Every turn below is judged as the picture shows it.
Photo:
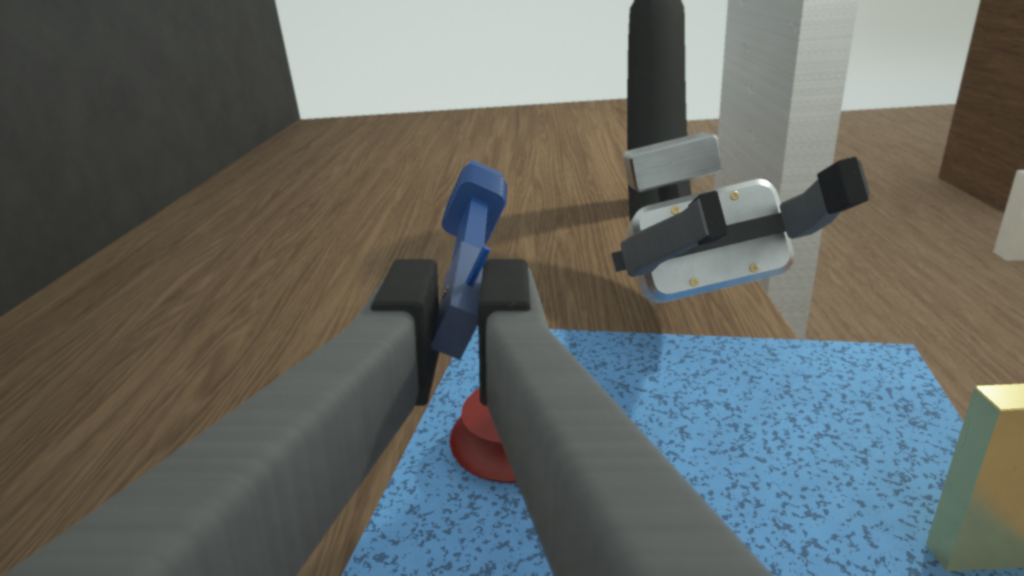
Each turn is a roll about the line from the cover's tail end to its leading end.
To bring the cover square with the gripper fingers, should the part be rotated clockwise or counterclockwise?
Counterclockwise
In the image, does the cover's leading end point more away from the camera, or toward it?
Away
